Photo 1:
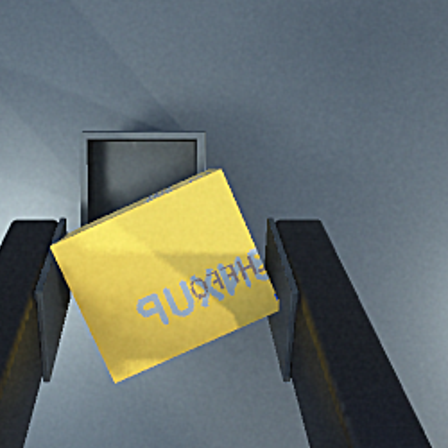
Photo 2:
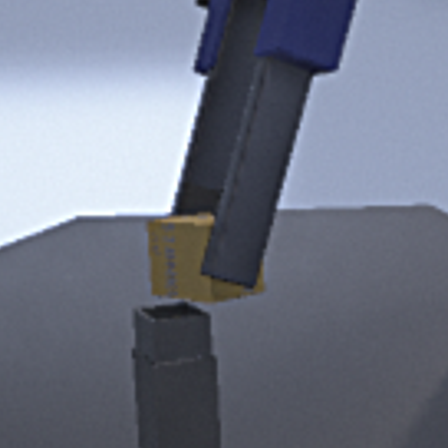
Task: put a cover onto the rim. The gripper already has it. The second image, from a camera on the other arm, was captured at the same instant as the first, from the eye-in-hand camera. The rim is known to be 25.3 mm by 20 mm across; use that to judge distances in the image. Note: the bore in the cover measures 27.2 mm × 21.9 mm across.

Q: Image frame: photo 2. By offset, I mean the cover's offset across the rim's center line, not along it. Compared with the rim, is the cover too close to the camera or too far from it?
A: Too far
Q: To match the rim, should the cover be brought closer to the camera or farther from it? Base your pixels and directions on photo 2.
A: Closer
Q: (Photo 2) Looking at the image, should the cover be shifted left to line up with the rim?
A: Yes
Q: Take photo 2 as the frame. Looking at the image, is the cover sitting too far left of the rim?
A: No
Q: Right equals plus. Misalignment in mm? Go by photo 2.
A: 13 mm
